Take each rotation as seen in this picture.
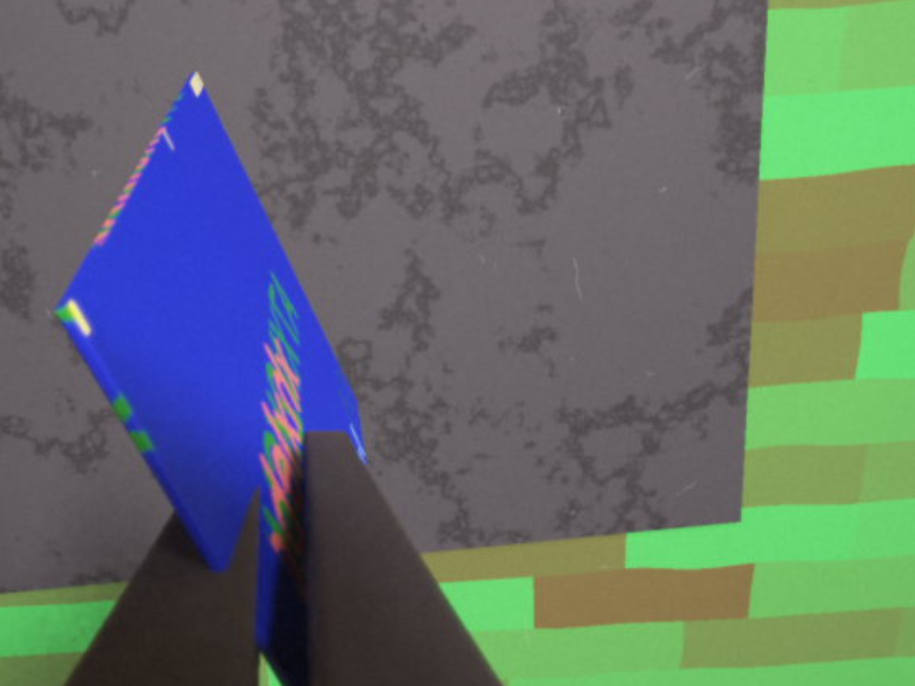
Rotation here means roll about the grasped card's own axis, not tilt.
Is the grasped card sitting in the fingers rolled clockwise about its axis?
No
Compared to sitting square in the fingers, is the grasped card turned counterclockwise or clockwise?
Counterclockwise
